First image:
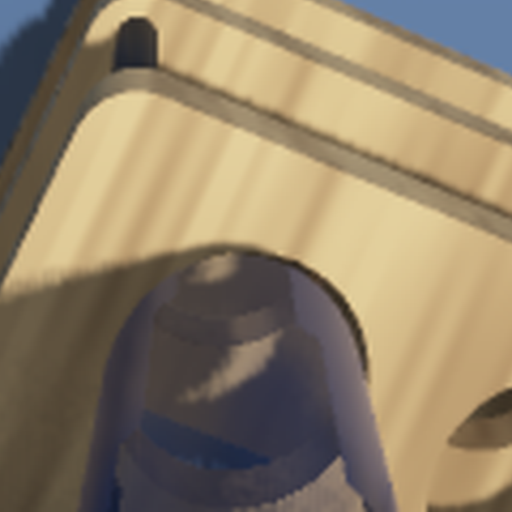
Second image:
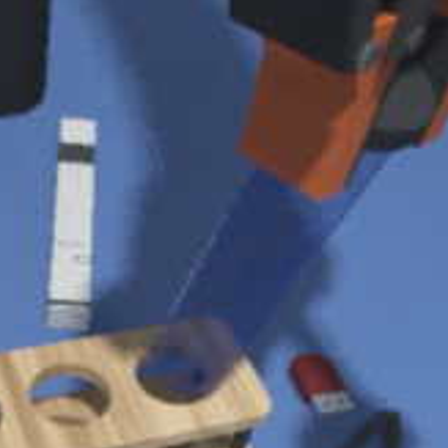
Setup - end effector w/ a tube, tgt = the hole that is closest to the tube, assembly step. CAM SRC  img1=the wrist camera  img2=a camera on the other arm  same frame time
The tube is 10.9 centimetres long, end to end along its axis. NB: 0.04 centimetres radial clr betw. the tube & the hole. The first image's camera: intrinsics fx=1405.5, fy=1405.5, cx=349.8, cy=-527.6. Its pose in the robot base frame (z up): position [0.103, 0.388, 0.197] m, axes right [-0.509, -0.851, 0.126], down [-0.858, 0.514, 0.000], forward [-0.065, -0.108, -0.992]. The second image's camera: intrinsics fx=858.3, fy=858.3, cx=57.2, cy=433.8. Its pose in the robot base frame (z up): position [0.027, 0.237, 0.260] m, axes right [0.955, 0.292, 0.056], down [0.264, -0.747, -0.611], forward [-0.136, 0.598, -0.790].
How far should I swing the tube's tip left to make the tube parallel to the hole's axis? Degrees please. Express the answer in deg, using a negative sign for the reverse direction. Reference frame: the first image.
1
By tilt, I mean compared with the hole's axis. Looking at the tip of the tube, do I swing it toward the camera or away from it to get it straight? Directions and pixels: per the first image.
Toward
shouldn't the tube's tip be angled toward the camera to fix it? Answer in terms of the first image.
yes
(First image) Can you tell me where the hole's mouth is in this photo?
(241, 380)
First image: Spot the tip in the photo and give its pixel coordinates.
(232, 394)
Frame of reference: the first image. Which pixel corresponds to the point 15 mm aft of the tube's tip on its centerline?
(234, 467)
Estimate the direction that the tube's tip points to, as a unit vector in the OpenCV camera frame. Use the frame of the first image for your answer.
[-0.09, 0.22, 0.97]
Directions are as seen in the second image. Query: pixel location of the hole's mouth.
(174, 374)
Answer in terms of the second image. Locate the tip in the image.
(186, 364)
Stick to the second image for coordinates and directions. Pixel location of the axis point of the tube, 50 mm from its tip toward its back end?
(252, 262)
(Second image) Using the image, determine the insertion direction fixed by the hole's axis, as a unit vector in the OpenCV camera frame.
[-0.06, 0.61, 0.79]
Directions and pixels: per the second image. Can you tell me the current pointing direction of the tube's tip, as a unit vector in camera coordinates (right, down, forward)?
[-0.22, 0.48, 0.85]
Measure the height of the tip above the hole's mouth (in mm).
7 mm
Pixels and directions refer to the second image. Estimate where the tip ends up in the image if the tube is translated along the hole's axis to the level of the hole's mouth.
(183, 377)
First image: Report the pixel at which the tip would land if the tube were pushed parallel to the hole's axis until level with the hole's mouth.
(230, 353)
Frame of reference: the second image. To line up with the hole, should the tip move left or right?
left
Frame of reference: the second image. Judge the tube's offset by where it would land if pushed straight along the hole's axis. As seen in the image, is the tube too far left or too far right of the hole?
Too far right
